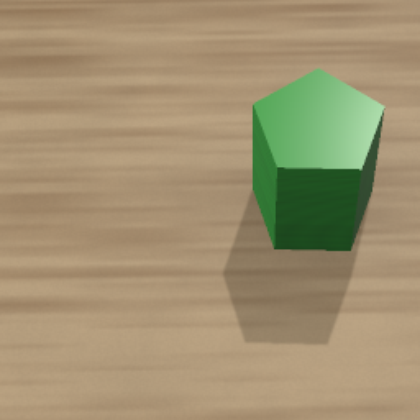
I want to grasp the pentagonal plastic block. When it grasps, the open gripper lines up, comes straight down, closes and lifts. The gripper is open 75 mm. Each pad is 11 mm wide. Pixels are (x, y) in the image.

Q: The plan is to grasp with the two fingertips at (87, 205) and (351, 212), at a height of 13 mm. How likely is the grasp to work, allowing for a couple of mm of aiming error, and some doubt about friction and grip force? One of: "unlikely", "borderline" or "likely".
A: unlikely
